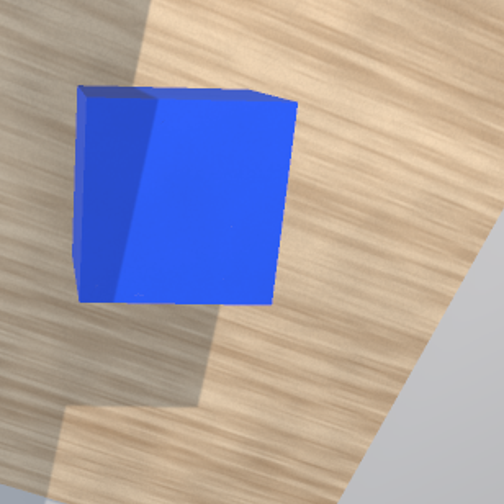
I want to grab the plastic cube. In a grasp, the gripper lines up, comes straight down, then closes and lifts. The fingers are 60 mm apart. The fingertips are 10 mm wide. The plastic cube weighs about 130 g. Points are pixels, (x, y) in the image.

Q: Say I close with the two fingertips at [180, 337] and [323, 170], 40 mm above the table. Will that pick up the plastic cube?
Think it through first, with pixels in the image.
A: Way in: clear.
The fingers overlap it by 13 mm from their tips.
They meet a corner or a slope.
That's too steep for friction to hold.
Answer: No.
